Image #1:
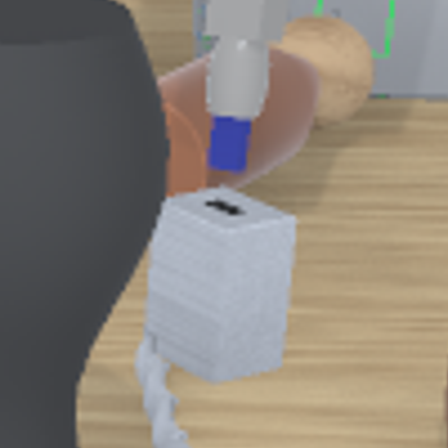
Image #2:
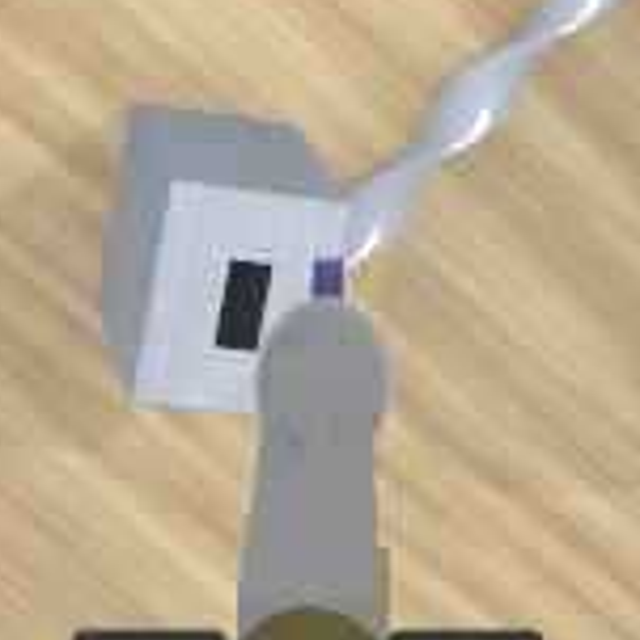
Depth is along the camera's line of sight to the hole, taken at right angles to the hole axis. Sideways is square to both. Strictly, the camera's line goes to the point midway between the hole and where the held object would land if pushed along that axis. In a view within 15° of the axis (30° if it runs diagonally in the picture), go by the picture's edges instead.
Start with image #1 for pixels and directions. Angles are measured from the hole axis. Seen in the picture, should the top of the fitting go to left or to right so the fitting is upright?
left
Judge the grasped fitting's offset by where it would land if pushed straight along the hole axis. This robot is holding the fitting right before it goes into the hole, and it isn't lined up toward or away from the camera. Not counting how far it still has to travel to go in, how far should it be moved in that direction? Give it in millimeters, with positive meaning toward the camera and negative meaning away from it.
-5.2 mm
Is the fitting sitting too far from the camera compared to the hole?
No
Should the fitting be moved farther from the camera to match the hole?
Yes
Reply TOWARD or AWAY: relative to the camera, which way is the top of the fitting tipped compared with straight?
AWAY
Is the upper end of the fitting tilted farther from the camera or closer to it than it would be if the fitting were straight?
farther
